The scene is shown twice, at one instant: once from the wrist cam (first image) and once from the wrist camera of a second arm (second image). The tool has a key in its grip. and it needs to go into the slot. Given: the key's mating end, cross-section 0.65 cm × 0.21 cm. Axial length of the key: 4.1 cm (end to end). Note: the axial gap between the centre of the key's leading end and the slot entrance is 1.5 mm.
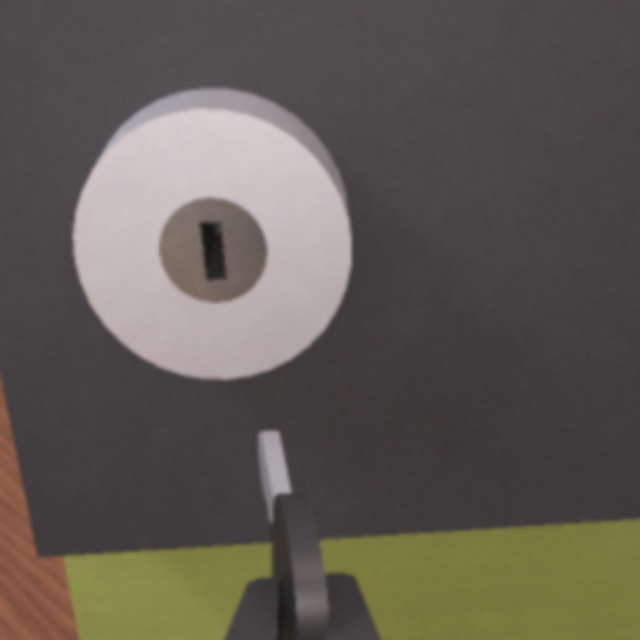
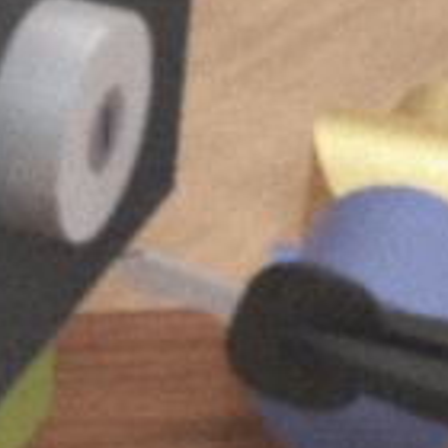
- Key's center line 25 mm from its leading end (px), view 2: (275, 326)
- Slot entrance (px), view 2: (106, 129)
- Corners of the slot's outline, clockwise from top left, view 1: (199, 222), (221, 220), (227, 279), (205, 280)
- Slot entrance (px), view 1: (213, 251)
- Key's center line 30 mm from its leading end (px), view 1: (298, 608)
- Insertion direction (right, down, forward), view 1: [-0.04, -0.49, 0.87]

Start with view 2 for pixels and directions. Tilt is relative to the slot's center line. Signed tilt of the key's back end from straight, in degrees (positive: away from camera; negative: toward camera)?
+13°

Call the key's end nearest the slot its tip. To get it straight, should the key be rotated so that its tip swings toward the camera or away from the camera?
Away from the camera

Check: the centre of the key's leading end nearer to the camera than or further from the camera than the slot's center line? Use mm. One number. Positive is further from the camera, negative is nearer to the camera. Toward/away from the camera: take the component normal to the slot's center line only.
16.2

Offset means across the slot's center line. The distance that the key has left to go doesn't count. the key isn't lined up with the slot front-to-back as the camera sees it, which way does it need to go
forward, toward the camera

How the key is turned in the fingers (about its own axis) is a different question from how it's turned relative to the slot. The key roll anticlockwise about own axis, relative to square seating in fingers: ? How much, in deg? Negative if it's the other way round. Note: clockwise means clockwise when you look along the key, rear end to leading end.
-6

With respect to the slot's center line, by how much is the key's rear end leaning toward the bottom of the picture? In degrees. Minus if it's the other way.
7

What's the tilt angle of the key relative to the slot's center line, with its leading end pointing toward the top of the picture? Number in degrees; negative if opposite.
7
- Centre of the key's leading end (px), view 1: (266, 438)
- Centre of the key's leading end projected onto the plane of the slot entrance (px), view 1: (267, 432)
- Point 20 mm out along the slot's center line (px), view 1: (201, 311)
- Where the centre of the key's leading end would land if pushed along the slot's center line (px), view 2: (108, 259)
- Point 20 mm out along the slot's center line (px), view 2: (241, 164)
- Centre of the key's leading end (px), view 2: (117, 262)

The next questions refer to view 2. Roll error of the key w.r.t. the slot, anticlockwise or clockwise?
Clockwise
